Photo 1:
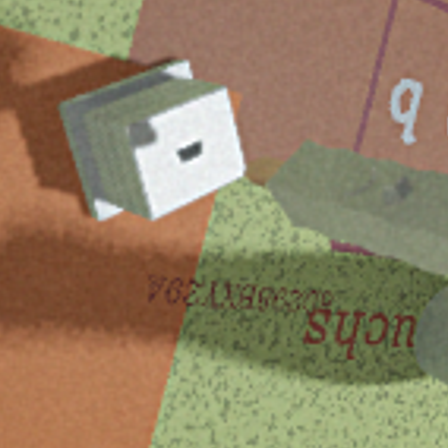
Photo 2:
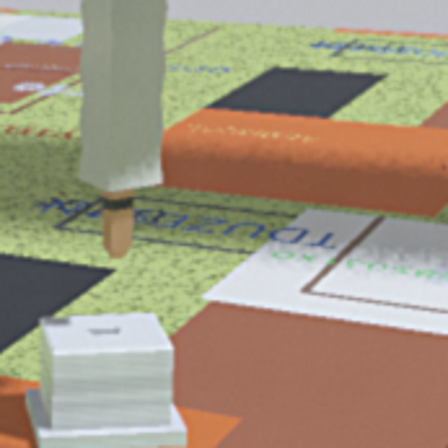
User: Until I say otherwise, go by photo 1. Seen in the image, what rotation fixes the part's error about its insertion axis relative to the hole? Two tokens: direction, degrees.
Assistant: clockwise 21

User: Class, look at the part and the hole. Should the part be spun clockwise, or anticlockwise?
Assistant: clockwise

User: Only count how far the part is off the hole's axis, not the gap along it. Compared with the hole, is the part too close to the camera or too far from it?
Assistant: Too far

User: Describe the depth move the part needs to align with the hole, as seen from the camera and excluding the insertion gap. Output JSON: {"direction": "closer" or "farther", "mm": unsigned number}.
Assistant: {"direction": "closer", "mm": 1.9}
